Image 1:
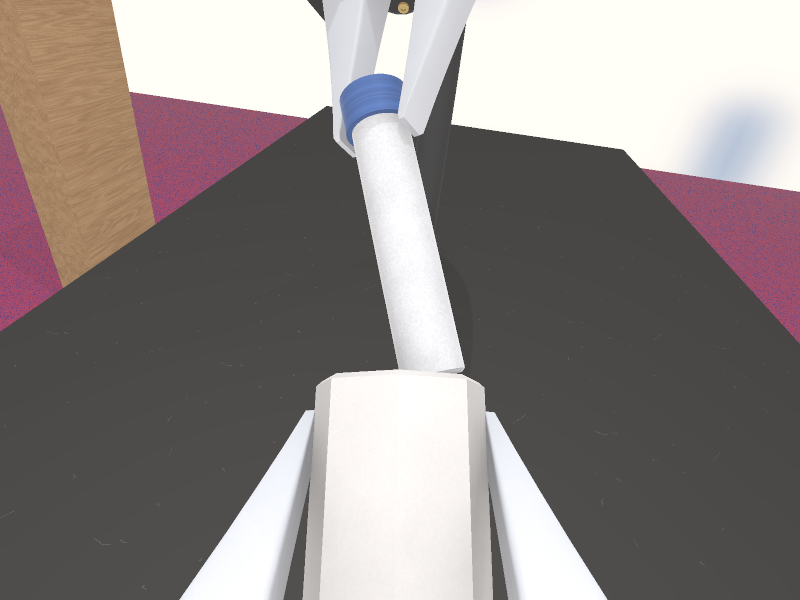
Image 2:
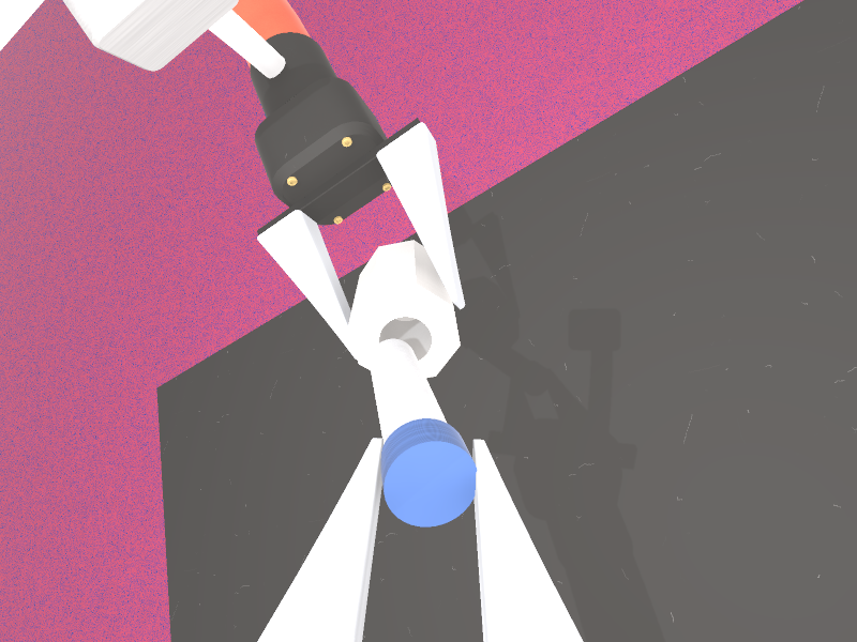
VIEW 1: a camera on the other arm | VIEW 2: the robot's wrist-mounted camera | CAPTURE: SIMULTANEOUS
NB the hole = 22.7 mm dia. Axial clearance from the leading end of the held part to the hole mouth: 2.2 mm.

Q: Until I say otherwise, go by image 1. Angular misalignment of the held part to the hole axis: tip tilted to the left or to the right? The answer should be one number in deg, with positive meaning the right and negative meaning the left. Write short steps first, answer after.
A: Tip at [433, 377]
50 mm back along its center line: [401, 225]
If it were straight, that would be at [432, 228]
The difference has a component of 31.1 px to the left
At about 3.02 px/mm, that's 31.1 / 3.02 = 10.3 mm
Its back end leans asin(10.3 / 50) = 12° that way, so its tip points to the right
Answer: 12
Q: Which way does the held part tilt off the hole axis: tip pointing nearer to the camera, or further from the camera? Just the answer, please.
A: Further
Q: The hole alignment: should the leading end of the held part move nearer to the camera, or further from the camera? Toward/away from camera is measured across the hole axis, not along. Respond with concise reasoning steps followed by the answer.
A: Image 1: tip at [433, 377], hole at [402, 382]
Image 2: tip at [392, 360], hole at [405, 340]
Let g be the gap along the axis, d the offset away from image 1's camera, and s the offset to the right in image 1
s ≈ 9.3 mm
In image 1 it looks 1.7 mm out along the axis: 0.99 g - 0.13 d = 1.7
In image 2 it looks 8.4 mm out along the axis: 0.46 g + 0.75 d + 0.48 s = 8.4
Solving: g = 2.2 mm, d = 3.9 mm
Answer: Nearer
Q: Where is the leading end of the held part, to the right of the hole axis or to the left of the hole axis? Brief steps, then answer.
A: Tip at [433, 377], hole at [402, 382]
Gap along the axis ≈ 2.2 mm
Pushed straight in, it lands at [433, 384]
Its miss has a component of 31.2 px to the right
Scale that way ≈ 3.34 px/mm
Offset = 31.2 / 3.34 = 9.3 mm
Answer: Right
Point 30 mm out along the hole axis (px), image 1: [403, 287]
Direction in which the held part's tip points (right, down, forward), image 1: [0.20, 0.96, -0.21]
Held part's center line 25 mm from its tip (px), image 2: [398, 380]
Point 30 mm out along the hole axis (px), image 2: [405, 377]
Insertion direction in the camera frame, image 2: [-0.05, -0.43, 0.90]
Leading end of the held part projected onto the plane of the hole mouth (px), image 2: [392, 357]
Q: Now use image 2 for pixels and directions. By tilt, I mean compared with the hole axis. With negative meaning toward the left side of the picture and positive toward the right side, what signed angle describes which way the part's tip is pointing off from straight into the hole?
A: -7°
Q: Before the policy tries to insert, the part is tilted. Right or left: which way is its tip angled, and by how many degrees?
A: Left, 7 degrees
